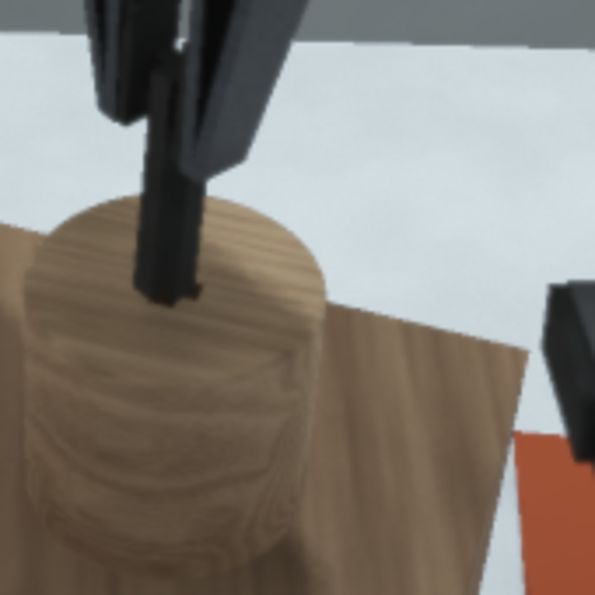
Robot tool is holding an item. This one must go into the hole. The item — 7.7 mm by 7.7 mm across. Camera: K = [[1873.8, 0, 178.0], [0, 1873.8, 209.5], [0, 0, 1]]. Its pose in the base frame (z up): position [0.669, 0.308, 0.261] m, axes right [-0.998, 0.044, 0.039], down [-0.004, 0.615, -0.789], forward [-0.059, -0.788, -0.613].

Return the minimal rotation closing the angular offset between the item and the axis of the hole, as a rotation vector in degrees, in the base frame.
[1, 2, 0]
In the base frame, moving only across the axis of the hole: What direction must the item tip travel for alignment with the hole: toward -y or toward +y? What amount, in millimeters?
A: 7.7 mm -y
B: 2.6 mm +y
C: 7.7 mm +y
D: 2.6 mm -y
D
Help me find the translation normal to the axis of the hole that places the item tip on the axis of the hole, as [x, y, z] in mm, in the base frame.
[-1.0, -2.6, 0.0]
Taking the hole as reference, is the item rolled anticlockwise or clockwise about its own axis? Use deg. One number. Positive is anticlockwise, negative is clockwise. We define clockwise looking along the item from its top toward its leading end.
-29
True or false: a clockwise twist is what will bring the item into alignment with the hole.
False
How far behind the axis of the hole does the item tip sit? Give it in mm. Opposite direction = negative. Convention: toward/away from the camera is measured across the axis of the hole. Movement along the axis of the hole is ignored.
-2.7
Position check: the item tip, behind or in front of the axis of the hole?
In front
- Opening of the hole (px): (170, 285)
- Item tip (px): (164, 281)
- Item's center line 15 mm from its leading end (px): (173, 185)
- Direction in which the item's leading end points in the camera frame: [-0.08, 0.78, 0.62]
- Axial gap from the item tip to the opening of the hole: 2.9 mm
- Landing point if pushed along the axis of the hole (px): (163, 299)
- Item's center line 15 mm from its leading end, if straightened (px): (168, 184)
